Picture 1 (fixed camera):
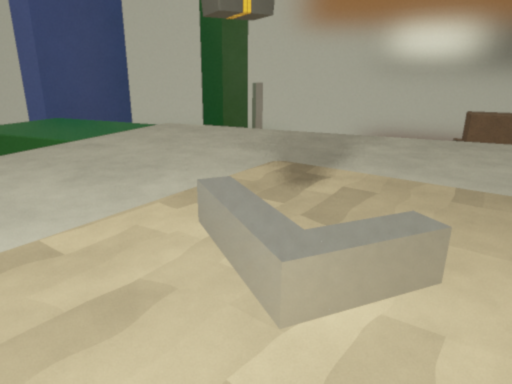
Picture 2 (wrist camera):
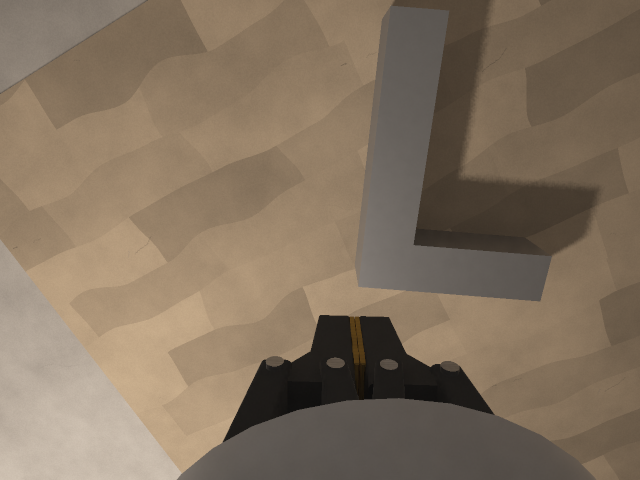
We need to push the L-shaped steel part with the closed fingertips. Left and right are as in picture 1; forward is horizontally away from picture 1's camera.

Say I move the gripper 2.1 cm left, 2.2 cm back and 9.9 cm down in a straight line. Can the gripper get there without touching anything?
Yes
